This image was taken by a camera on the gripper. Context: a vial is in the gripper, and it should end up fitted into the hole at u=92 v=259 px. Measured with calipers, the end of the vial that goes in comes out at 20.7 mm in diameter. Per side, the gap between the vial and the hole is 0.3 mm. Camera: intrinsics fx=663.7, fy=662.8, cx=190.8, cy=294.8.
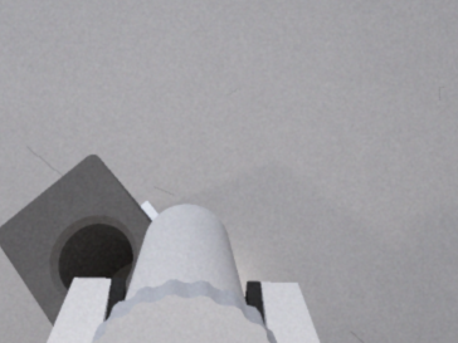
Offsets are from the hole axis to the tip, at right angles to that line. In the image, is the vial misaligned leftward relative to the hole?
No
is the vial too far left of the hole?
no
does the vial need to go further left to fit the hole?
yes
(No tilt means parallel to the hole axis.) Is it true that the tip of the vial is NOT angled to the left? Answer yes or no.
no
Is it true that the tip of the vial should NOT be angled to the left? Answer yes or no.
yes
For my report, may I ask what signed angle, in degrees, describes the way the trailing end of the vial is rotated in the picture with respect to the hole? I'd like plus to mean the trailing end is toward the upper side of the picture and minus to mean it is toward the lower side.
-32°
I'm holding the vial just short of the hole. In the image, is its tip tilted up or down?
Up
